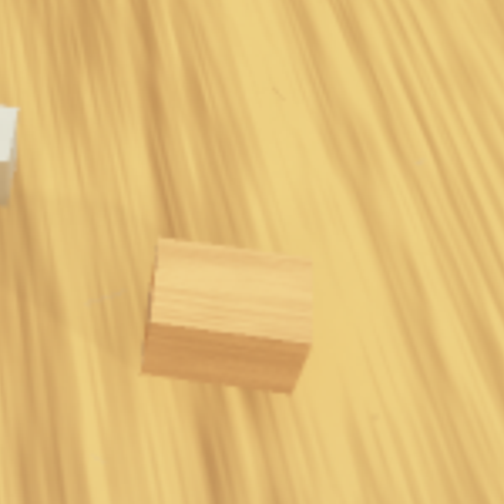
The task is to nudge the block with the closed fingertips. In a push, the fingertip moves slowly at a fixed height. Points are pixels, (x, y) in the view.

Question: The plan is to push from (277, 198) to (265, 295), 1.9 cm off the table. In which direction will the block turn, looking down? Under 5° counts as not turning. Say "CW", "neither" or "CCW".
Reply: CW
